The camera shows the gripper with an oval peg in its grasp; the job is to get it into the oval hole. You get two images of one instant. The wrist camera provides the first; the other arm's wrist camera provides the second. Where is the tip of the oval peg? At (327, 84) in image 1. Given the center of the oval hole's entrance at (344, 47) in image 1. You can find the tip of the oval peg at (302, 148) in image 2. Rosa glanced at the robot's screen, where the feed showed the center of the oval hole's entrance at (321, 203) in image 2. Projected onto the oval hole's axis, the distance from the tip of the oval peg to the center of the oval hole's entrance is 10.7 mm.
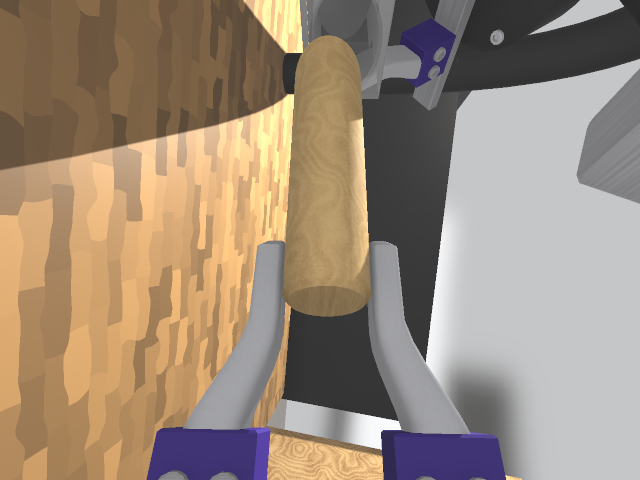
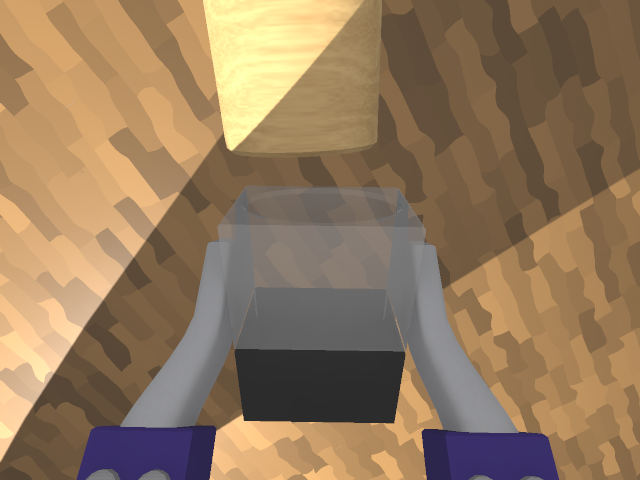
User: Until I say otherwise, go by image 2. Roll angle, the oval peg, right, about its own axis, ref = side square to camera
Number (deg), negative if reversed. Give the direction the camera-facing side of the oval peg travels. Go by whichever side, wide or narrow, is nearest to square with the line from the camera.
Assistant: -4
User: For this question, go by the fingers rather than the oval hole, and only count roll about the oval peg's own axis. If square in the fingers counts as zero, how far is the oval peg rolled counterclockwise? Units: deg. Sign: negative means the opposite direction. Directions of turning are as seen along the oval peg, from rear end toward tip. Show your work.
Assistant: Across its tip, its midline runs from (234, 151) to (370, 146)
Square in the fingers, that would run from (234, 151) to (370, 146)
So it's rolled about 0°
Answer: 0
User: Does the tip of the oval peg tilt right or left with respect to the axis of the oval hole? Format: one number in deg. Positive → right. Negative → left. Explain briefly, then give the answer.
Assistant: Tip at (302, 148)
20 mm back along its center line: (295, 42)
If it were straight, that would be at (300, 42)
The difference has a component of 5.1 px left
At about 5.21 px/mm, that's 5.1 / 5.21 = 1.0 mm
Its rear end leans asin(1.0 / 20) = 3° that way, so its tip points right
Answer: 3
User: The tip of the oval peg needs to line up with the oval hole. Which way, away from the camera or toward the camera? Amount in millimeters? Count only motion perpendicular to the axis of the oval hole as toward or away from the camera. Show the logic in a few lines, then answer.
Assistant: Image 2: tip at (302, 148), oval hole at (321, 203)
Image 1: tip at (327, 84), oval hole at (344, 47)
Let g be the gap along the axis, d the offset away from image 2's camera, and s the offset to the right in image 2
s ≈ -4.3 mm
In image 2 it looks 11.8 mm out along the axis: 0.94 g + 0.34 d + 0.01 s = 11.8
In image 1 it looks -5.4 mm across the axis (right is positive): -1.0 d + 0.04 s = -5.4
Solving: g = 10.7 mm, d = 5.2 mm
Answer: Toward, 5.2 mm
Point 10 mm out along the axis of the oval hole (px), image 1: (345, 69)
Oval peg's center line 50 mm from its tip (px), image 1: (326, 238)
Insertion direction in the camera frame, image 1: [0.02, -0.90, 0.44]
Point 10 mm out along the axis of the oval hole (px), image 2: (322, 157)
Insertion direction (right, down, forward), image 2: [-0.01, 0.90, 0.44]
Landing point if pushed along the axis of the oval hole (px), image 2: (302, 195)
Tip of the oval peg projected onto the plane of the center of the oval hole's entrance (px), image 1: (328, 61)
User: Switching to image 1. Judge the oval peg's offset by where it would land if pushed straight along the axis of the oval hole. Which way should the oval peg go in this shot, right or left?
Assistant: It should go right.
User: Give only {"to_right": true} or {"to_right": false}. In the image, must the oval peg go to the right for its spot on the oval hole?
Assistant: {"to_right": true}
